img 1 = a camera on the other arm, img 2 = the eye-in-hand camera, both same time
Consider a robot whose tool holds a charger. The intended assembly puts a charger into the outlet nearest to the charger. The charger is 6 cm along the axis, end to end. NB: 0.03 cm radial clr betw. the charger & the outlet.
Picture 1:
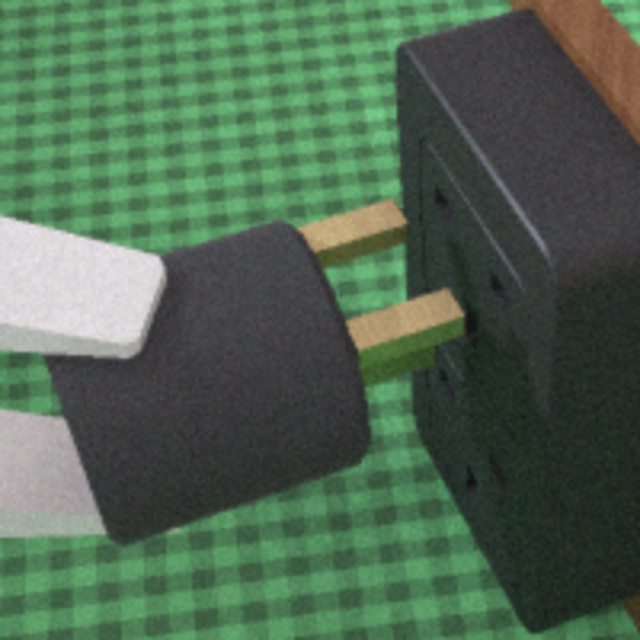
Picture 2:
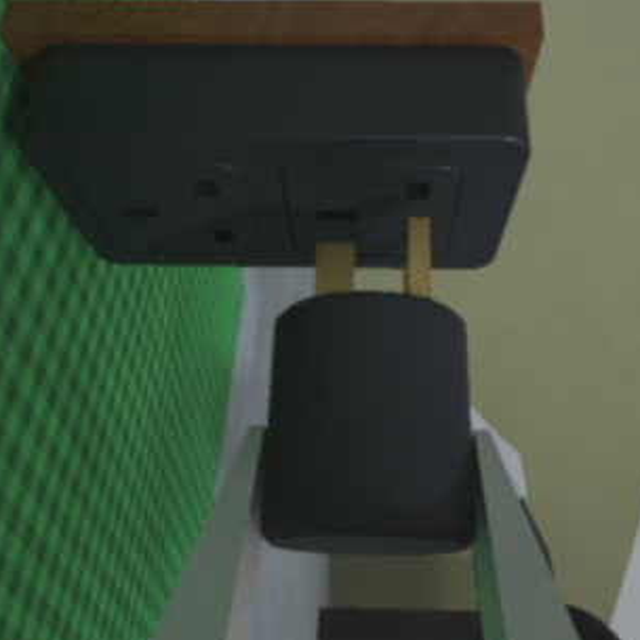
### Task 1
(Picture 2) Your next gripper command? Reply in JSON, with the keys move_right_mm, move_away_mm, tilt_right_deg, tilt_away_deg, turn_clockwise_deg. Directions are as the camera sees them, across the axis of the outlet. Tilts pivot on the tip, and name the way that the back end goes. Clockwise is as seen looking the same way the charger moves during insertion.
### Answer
{"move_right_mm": -0.1, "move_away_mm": -0.3, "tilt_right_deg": 0, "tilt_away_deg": 0, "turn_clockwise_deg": 0}
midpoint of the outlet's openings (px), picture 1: [471, 292]
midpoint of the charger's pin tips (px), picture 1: [432, 306]
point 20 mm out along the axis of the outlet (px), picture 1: [356, 330]
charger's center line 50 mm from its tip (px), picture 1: [132, 404]
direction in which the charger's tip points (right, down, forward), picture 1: [0.92, -0.33, 0.21]
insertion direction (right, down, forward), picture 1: [0.92, -0.33, 0.21]
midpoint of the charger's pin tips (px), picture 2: [370, 245]
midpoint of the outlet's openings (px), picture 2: [371, 215]
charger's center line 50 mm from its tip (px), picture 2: [368, 488]
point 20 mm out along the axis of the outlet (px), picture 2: [369, 301]
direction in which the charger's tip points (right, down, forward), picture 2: [0.02, -0.89, 0.46]
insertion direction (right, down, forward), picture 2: [0.02, -0.89, 0.46]
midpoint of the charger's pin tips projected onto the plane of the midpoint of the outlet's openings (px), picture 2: [371, 216]
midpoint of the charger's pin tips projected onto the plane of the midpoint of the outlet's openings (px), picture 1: [472, 293]
